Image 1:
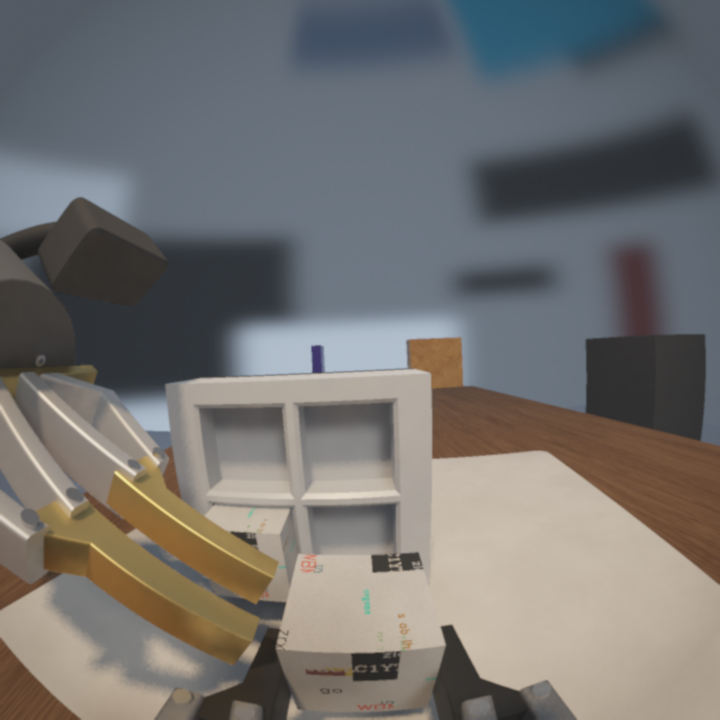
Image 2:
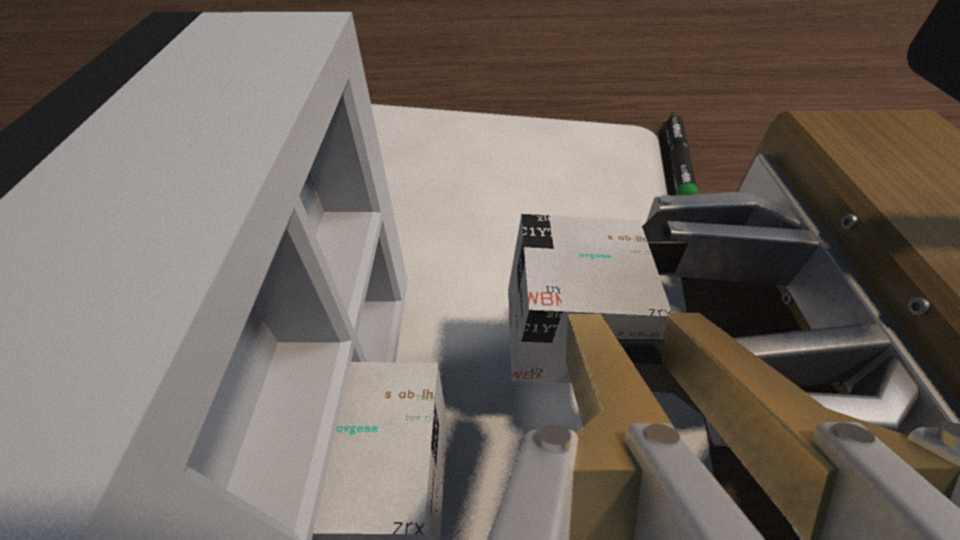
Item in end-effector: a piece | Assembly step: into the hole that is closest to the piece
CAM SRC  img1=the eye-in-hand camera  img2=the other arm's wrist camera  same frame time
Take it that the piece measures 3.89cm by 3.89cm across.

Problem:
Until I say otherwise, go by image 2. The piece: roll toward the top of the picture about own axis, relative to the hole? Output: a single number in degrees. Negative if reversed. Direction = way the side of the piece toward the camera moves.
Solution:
2

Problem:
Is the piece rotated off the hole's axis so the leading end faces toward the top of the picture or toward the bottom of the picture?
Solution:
up

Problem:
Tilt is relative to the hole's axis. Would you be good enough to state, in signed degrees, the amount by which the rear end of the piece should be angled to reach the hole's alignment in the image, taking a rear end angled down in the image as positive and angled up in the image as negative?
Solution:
-3°

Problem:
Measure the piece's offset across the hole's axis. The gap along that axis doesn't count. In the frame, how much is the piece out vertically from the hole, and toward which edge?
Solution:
5.6 mm, toward the top edge

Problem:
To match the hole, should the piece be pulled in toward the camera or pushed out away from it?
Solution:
Pushed out

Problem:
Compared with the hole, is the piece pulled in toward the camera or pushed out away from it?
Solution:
Pulled in

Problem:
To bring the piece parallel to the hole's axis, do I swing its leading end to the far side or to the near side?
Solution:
far side
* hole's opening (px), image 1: (353,544)
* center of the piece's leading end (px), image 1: (359,594)
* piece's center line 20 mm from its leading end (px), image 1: (360,637)
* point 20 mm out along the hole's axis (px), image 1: (353,569)
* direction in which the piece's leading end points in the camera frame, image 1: [-0.02, -0.09, 1.00]
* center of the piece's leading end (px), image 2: (516,297)
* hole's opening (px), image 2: (384,314)
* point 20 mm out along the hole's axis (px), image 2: (443,314)
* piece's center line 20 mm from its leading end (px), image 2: (576,300)
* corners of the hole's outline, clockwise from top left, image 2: (382,227), (400,301), (385,398), (359,333)
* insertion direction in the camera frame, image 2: [-1.00, 0.00, 0.01]
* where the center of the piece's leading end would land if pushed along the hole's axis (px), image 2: (381,297)
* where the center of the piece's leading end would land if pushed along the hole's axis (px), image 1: (358,533)
